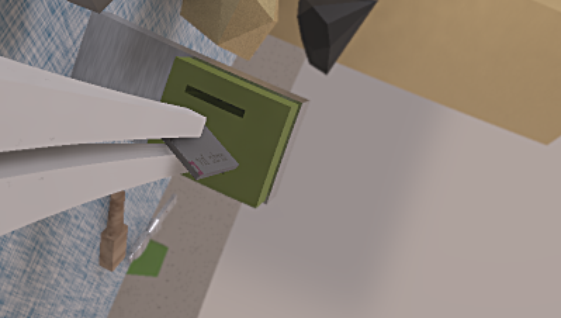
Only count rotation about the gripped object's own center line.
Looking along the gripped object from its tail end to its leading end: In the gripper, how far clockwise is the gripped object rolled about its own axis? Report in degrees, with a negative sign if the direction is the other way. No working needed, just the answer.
24

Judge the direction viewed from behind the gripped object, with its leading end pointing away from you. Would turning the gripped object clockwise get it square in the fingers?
no

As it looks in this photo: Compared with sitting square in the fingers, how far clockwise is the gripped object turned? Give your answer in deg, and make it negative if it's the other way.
24

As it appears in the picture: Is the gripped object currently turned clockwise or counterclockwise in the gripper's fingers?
clockwise
